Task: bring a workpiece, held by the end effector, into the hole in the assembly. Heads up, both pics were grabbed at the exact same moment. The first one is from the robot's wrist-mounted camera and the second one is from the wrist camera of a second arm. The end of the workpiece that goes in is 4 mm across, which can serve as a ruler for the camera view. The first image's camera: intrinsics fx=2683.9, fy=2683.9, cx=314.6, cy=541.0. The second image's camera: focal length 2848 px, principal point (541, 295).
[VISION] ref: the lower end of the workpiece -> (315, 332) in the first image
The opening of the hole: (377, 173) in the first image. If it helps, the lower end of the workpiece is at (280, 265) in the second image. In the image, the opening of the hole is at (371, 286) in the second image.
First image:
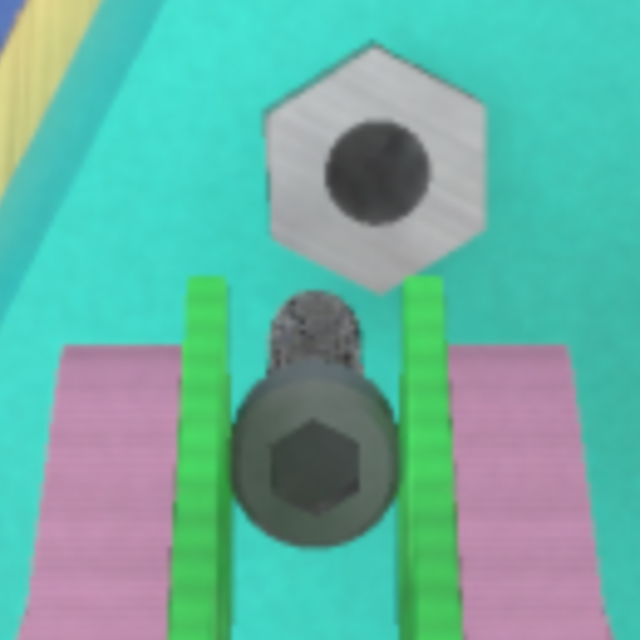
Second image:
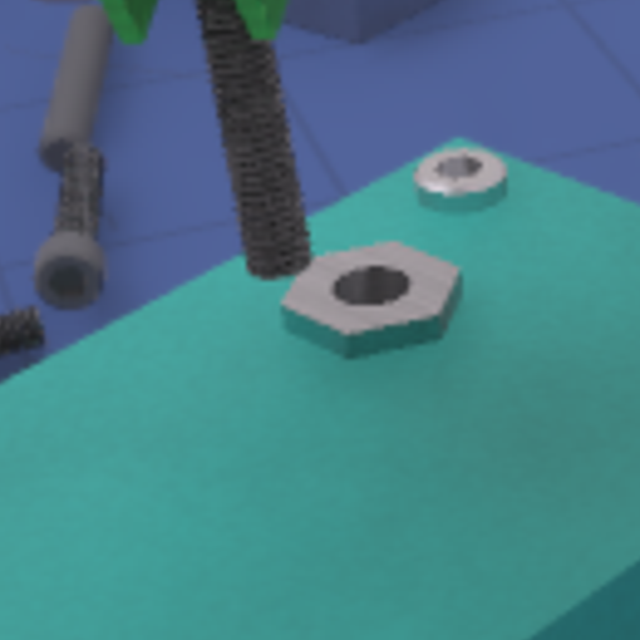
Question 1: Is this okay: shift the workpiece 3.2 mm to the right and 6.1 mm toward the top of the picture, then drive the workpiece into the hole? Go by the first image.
Not yet. Swing the workpiece's rear end 5° to the right and 3° toward the bottom of the picture, pivoting on its leading end. Then make that move, and guide it straight in.
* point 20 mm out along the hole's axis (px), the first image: (438, 276)
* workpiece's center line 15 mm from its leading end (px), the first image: (315, 413)
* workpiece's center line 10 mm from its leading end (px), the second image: (249, 105)
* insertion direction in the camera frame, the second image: [0.05, 0.86, 0.50]
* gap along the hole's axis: 4.6 mm
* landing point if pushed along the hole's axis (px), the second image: (288, 333)
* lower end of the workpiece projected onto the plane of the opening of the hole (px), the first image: (305, 307)

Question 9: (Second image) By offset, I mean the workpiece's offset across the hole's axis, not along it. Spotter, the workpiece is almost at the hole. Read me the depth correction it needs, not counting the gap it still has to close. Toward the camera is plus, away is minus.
-4.5 mm

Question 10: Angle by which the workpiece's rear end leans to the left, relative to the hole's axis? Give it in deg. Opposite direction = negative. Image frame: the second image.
4

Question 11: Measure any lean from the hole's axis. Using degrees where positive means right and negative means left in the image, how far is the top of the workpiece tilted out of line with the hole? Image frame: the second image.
-4°
